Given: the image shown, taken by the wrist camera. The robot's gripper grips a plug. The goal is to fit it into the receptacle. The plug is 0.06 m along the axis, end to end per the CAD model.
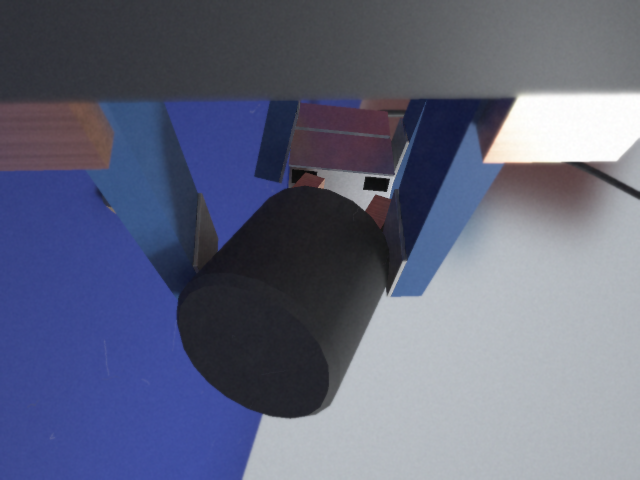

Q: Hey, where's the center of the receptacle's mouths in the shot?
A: (336, 204)
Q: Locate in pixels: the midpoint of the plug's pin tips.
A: (344, 217)
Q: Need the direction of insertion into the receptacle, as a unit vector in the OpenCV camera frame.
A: [0.03, -0.70, 0.72]
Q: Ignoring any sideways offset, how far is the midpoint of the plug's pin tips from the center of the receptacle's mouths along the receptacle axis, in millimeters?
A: 7 mm
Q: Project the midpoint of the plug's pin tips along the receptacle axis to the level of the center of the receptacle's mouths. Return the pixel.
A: (344, 203)
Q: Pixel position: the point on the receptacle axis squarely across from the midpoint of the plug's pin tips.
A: (336, 218)
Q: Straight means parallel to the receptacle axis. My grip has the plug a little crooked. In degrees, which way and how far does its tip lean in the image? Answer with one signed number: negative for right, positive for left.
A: -20.0°
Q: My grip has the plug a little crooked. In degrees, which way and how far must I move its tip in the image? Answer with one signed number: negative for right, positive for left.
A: 20.0°
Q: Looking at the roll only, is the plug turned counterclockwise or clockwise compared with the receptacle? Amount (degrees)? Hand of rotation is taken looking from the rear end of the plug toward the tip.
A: Counterclockwise, 0.3°
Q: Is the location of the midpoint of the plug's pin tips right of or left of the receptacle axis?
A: Right
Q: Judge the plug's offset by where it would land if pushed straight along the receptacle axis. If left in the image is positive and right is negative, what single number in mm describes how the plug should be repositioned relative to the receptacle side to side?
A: +3 mm
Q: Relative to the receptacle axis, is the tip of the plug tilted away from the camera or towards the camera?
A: Away
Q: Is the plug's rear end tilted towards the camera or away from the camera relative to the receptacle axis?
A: Towards
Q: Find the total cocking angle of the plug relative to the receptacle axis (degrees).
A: 22.0°
